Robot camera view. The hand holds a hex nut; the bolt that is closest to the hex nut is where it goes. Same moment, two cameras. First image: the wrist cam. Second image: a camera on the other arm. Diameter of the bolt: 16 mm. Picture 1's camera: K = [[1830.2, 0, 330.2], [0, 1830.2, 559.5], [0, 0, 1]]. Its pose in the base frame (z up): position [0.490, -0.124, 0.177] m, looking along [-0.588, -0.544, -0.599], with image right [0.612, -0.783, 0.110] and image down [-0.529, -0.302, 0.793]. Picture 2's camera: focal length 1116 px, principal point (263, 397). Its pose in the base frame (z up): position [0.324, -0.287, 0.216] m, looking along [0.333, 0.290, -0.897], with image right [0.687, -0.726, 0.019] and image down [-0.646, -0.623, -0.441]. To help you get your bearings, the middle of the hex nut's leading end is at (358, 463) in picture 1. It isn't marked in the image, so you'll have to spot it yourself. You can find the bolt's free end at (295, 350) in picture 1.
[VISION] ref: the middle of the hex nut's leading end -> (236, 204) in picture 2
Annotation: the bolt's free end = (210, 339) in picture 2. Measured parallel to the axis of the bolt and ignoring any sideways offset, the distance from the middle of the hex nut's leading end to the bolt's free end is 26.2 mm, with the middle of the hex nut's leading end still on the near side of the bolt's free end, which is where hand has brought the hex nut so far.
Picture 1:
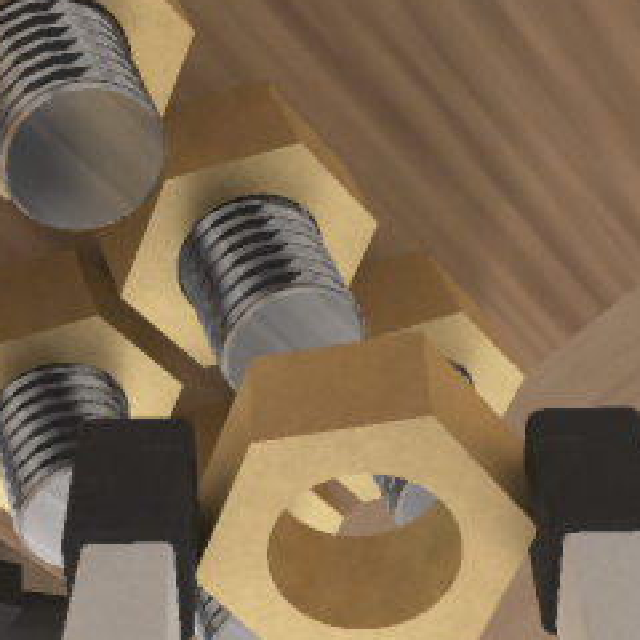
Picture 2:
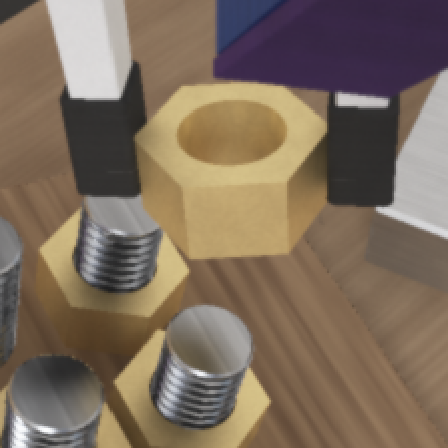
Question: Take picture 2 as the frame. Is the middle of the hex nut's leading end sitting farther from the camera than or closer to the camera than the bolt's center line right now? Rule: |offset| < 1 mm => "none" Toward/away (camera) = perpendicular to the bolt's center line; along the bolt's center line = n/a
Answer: Farther
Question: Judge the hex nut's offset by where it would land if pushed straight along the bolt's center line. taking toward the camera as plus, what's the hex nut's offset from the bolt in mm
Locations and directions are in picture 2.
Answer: -6.9 mm
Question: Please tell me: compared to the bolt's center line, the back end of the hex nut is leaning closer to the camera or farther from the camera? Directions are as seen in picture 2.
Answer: Farther
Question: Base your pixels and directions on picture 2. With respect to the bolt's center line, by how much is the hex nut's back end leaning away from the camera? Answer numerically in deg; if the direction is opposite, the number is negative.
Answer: 5.5
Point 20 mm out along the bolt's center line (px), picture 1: (356, 474)
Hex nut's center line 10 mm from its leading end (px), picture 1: (363, 528)
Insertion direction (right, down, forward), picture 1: [-0.30, -0.67, 0.68]
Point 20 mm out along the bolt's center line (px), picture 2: (234, 266)
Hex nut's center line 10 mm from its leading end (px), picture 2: (233, 151)
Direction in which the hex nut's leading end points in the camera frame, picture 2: [0.03, 0.67, 0.74]
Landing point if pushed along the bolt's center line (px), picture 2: (205, 304)
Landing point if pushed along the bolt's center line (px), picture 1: (276, 297)
